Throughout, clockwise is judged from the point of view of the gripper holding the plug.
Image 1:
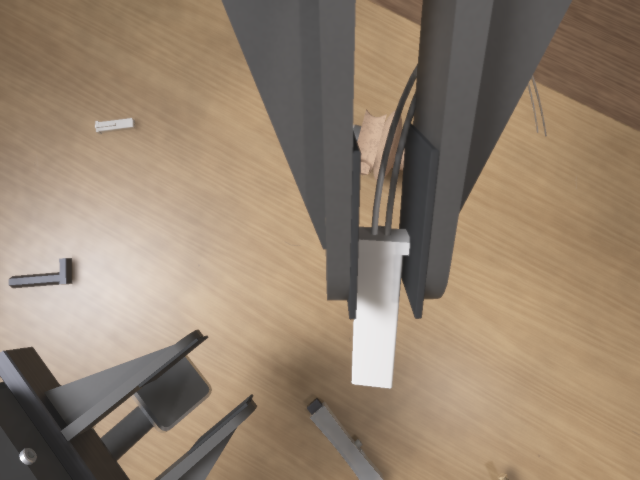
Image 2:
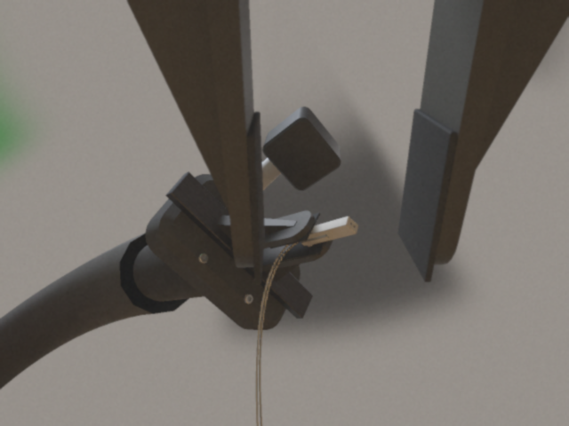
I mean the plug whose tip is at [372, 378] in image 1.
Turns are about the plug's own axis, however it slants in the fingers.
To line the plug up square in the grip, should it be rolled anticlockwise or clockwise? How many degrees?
anticlockwise, 10 degrees
